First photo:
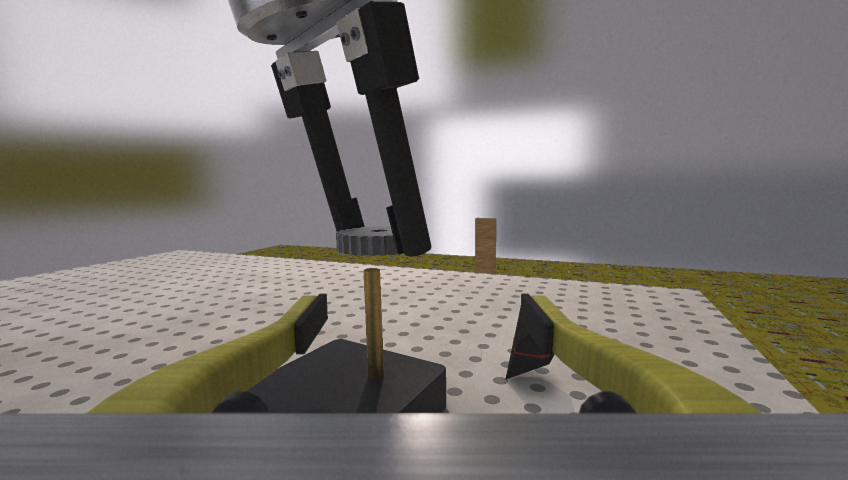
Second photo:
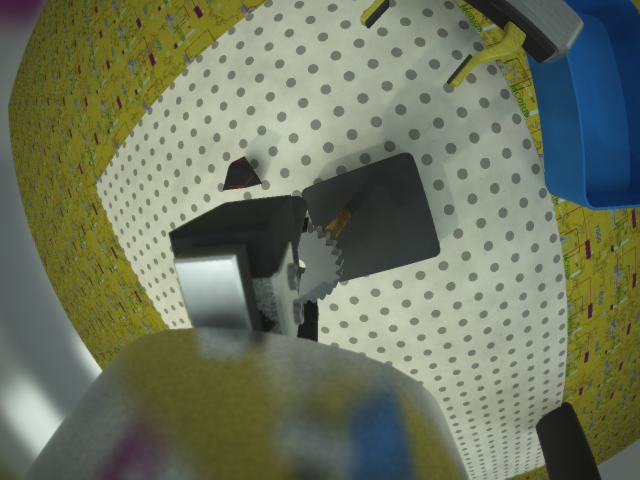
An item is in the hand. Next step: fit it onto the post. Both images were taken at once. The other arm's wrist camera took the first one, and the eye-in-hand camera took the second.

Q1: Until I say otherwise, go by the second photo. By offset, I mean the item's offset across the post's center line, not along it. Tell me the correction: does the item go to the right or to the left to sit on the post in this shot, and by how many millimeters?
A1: To the right, 13.8 millimeters

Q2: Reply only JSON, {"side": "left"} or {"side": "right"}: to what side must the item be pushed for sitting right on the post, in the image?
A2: {"side": "right"}

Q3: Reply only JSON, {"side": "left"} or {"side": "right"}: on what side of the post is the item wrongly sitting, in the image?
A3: {"side": "left"}

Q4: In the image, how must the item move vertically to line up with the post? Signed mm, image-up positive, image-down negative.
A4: +13.9 mm

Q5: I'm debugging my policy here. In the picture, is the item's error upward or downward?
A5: Downward

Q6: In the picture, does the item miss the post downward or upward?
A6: It misses downward in the picture.
